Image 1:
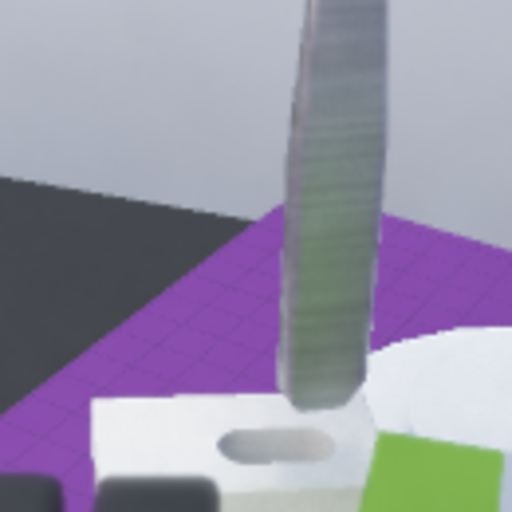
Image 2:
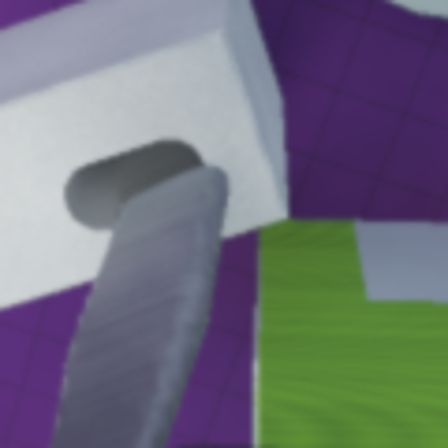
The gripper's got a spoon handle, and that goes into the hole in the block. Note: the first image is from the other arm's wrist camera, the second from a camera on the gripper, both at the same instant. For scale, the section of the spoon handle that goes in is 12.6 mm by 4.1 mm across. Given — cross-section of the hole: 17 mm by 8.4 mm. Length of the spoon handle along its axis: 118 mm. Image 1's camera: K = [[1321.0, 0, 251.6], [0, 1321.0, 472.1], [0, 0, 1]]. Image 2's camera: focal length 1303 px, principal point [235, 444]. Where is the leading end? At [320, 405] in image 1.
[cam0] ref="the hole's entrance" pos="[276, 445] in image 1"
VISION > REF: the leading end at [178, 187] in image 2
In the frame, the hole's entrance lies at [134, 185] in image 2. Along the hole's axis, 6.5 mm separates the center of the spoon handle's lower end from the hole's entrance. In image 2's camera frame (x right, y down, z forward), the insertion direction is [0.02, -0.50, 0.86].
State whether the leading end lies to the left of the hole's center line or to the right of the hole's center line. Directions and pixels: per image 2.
right
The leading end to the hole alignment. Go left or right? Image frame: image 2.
left
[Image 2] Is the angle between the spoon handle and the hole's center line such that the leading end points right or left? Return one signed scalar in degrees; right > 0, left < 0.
+2
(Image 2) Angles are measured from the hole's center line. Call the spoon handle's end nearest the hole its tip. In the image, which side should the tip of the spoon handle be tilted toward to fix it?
Left
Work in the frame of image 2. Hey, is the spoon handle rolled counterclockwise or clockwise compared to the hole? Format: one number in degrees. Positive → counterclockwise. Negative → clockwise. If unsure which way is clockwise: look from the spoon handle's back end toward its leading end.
+6
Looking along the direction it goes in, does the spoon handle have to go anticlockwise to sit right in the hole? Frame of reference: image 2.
No
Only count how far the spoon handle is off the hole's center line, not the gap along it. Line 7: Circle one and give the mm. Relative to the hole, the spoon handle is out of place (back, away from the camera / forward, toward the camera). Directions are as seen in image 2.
Forward, toward the camera, 3.2 mm
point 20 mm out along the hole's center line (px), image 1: [286, 323]
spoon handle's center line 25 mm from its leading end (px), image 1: [331, 242]
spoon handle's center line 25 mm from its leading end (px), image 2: [154, 274]
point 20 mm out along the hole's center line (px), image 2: [118, 250]
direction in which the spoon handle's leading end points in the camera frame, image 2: [0.05, -0.50, 0.87]
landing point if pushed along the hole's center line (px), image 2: [181, 168]
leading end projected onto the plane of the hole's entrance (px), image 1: [316, 443]
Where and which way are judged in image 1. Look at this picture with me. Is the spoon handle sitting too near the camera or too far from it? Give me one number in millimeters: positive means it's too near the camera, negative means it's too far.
-1.5 mm
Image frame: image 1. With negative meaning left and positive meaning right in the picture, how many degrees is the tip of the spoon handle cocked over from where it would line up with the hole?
2°
